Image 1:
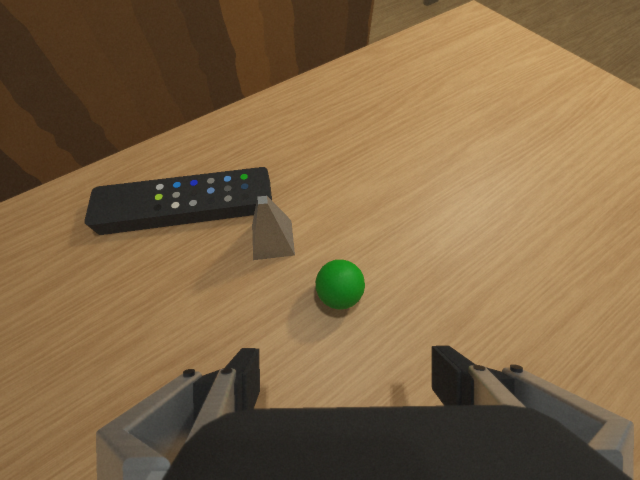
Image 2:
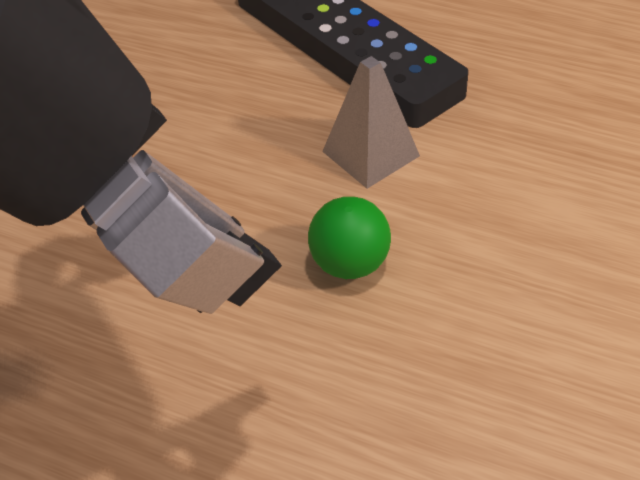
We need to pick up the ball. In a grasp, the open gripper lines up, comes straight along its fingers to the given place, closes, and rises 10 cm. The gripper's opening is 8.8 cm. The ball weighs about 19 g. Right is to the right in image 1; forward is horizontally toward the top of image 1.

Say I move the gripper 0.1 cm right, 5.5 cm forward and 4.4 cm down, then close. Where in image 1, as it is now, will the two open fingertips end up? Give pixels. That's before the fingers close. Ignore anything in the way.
(277, 294) and (399, 293)

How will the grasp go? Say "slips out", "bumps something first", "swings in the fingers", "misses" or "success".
misses

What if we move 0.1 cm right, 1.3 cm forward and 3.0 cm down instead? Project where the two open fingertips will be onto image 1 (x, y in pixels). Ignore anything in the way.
(272, 351) and (414, 350)

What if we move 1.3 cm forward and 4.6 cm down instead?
(273, 356) and (406, 354)

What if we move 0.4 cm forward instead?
(260, 360) and (429, 358)

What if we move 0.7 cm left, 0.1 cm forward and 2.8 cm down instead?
(255, 373) and (403, 371)

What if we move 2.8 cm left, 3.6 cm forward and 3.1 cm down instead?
(230, 316) and (365, 315)

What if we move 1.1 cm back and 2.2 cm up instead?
(248, 391) and (452, 389)

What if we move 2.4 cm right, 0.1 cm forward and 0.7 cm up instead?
(305, 365) and (482, 363)

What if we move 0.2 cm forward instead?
(260, 365) and (430, 362)
